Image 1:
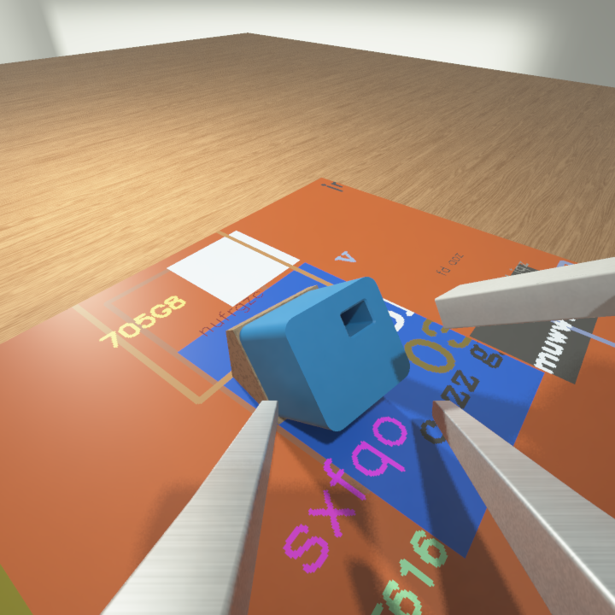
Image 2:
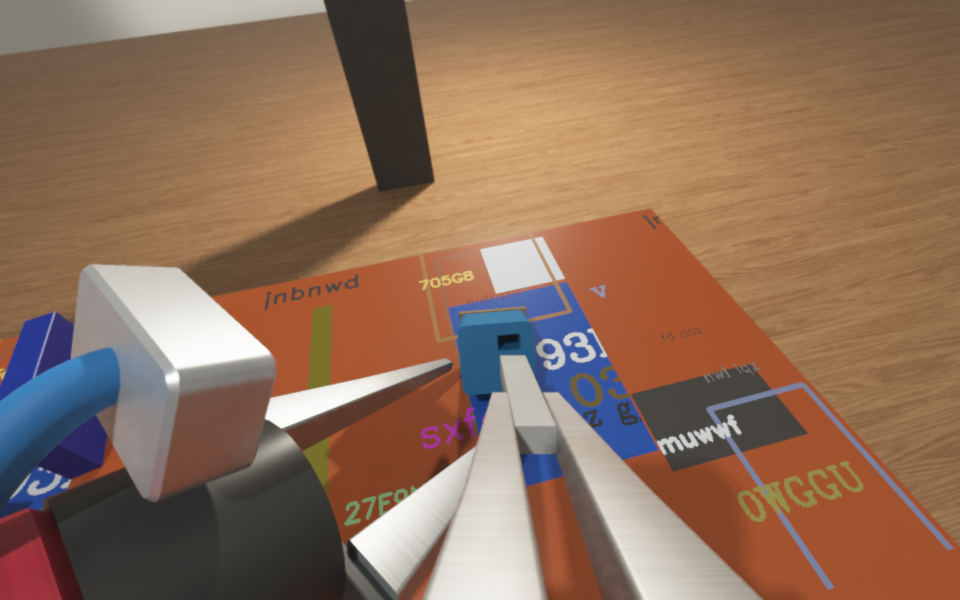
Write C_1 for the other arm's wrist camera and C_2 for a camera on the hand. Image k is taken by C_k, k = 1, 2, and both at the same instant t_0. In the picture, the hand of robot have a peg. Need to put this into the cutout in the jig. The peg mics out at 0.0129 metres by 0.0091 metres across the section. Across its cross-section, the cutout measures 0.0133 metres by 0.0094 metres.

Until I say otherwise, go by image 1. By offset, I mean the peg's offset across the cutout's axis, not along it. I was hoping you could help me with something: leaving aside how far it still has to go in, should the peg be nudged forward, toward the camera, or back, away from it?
back

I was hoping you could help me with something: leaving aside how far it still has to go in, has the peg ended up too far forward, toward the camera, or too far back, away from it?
forward

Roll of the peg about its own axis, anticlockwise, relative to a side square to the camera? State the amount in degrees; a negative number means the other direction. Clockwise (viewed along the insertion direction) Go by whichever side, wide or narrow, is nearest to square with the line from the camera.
15

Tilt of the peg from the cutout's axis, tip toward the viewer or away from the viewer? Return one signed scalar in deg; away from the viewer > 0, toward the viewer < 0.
-1

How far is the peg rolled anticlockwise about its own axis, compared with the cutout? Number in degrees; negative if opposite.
-5

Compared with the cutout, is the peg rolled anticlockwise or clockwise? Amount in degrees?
clockwise, 5°
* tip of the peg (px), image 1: (453, 306)
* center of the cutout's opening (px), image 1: (358, 318)
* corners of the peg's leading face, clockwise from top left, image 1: (434, 299), (460, 284), (470, 313), (444, 329)
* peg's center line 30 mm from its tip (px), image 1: (565, 291)
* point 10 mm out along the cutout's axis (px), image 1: (376, 316)
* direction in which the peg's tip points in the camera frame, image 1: [-0.54, 0.11, 0.83]
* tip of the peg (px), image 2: (512, 364)
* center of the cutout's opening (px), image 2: (509, 342)
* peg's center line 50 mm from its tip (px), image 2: (524, 404)
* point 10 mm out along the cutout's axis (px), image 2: (510, 347)
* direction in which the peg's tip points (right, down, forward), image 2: [-0.01, -0.14, 0.99]
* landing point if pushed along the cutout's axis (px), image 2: (507, 342)
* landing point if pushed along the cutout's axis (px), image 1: (355, 318)

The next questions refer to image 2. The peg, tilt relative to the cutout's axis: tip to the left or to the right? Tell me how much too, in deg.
left, 1°
